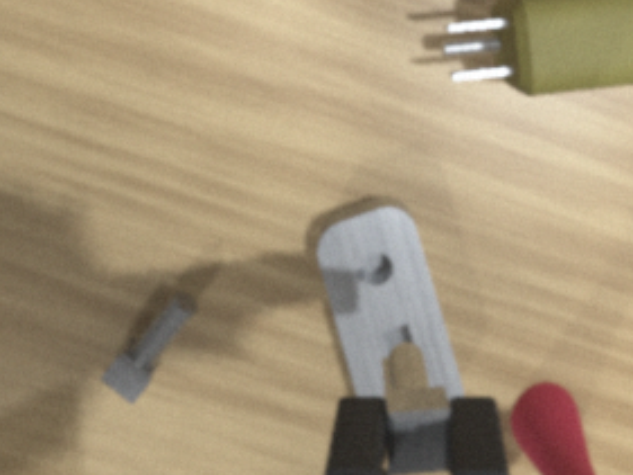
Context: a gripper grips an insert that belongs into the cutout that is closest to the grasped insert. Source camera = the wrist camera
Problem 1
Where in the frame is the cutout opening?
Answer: (377, 269)
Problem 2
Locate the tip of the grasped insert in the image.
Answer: (405, 361)
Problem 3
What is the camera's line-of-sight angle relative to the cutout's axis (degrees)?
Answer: 21°
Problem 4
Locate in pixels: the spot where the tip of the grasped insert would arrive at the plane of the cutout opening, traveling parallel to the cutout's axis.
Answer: (392, 276)
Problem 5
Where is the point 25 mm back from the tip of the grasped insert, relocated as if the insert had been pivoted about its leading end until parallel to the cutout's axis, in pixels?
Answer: (417, 437)
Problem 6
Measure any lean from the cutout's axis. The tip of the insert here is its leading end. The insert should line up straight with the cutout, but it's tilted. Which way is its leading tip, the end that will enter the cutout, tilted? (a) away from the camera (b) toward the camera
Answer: b
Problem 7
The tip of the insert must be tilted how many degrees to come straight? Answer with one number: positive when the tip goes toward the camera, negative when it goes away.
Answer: -3°
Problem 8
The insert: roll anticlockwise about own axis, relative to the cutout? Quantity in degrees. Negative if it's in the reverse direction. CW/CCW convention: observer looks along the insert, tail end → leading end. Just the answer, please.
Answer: -17
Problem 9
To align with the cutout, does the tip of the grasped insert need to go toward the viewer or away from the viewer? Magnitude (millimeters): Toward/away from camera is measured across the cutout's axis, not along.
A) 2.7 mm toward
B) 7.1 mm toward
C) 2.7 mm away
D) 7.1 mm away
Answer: A
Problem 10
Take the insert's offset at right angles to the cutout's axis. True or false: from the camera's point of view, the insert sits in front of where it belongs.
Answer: False
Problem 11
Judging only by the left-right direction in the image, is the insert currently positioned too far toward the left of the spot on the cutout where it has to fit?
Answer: No
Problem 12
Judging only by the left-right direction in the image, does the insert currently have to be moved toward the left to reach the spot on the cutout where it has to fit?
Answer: Yes
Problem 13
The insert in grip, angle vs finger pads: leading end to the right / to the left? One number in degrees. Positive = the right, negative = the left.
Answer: -7
